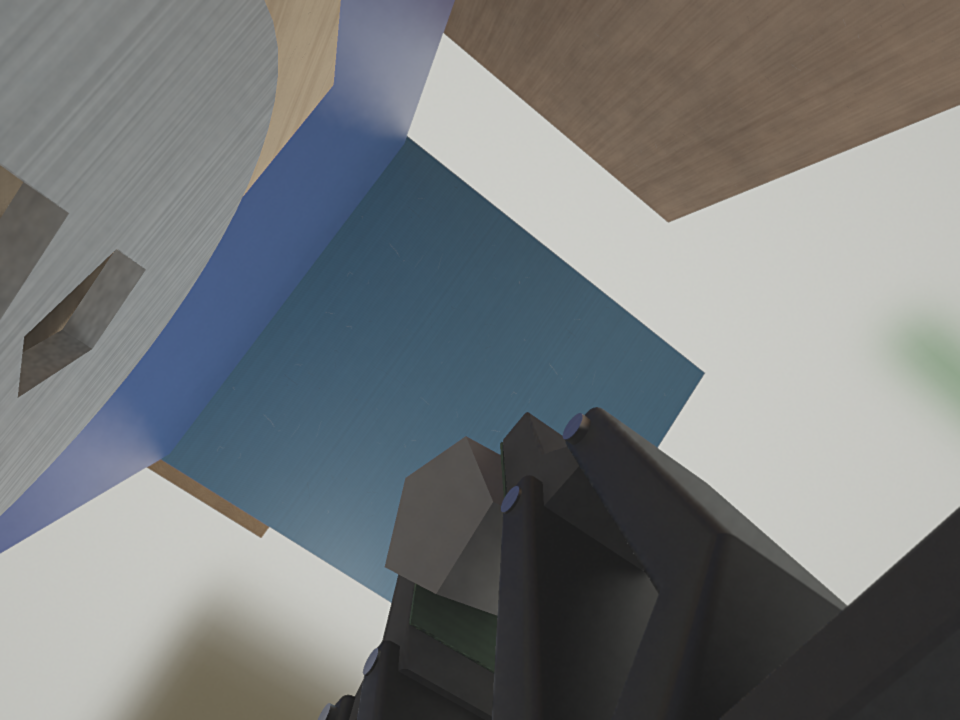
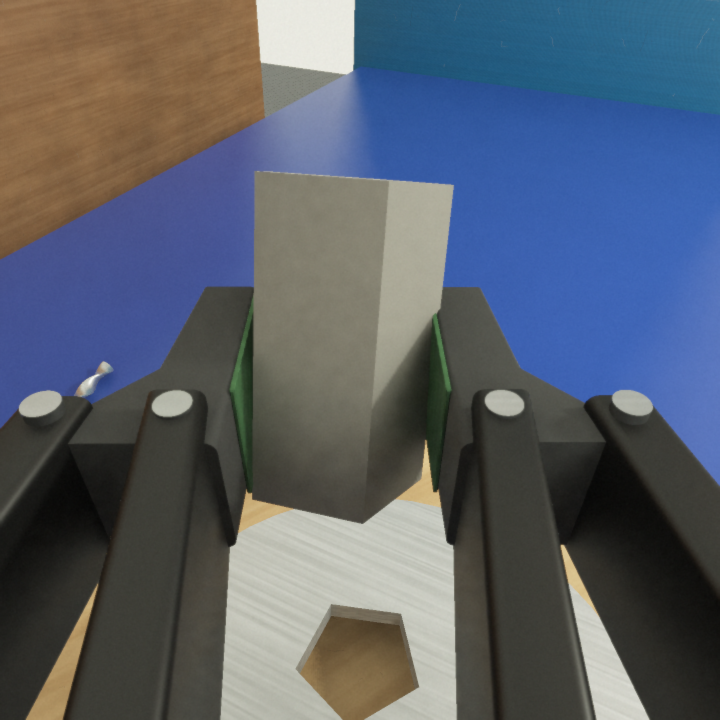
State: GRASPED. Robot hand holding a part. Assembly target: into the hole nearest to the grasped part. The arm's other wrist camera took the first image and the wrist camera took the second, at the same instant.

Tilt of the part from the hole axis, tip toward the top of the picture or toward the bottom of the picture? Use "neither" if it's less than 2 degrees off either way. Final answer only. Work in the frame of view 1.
down
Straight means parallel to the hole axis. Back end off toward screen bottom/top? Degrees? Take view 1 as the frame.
Toward screen top, 8°
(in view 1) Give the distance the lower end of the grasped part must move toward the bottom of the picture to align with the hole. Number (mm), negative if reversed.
5.4
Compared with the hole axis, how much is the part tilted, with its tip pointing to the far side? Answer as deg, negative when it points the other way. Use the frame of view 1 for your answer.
-20
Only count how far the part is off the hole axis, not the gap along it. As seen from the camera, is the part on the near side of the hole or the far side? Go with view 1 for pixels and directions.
near
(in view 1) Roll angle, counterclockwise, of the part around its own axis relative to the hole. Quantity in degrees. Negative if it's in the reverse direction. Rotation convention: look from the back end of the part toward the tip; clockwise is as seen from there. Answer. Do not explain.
26
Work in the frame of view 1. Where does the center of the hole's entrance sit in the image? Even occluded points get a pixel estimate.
(82, 319)
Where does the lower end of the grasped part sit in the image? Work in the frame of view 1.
(435, 513)
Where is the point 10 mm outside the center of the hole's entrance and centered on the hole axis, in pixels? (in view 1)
(137, 355)
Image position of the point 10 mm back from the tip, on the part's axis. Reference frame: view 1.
(475, 530)
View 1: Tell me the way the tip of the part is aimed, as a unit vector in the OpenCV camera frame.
[-0.72, -0.46, -0.53]
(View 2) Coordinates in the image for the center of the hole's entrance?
(359, 657)
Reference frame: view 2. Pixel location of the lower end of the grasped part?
(332, 475)
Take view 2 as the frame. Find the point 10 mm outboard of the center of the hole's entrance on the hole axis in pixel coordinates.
(360, 637)
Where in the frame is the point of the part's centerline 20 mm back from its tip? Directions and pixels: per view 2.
(339, 361)
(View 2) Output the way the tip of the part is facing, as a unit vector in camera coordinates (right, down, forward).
[-0.07, 0.95, 0.32]
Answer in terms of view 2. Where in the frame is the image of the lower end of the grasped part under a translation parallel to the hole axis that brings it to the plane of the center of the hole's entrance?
(333, 657)
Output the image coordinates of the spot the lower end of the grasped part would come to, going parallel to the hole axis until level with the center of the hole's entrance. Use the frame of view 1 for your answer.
(100, 289)
